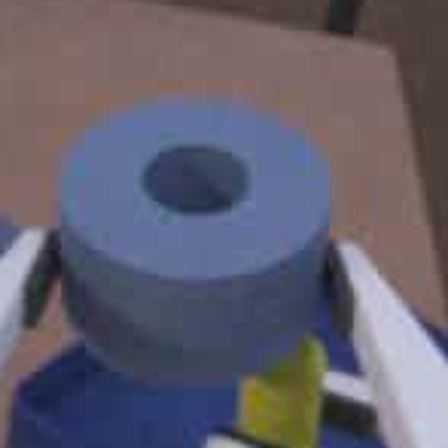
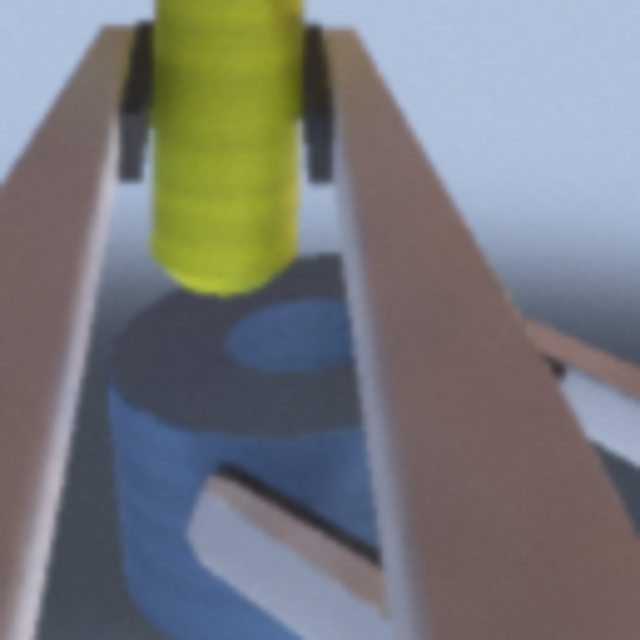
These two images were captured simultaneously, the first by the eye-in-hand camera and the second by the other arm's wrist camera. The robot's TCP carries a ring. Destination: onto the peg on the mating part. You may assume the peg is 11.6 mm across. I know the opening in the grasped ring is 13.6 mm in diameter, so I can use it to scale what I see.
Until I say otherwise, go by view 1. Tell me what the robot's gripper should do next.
Tilt the ring's rear end 7 degrees further from the camera, pivoting on its leading end. Move the ring 14 mm to the right and 3 mm further from the camera. Then push it straight on.
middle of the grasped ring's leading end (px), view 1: [190, 283]
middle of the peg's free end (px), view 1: [285, 344]
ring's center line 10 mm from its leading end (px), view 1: [193, 227]
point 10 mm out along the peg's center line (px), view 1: [291, 287]
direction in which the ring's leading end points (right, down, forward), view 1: [-0.07, 0.87, 0.50]
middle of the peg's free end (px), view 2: [223, 271]
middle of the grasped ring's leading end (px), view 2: [304, 334]
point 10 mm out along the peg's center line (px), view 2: [220, 392]
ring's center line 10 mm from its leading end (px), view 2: [314, 446]
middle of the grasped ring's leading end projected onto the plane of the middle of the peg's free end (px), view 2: [308, 207]
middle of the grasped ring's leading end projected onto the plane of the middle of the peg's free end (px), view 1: [187, 350]
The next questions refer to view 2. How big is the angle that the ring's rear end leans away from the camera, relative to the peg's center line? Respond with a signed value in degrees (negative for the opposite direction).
-3
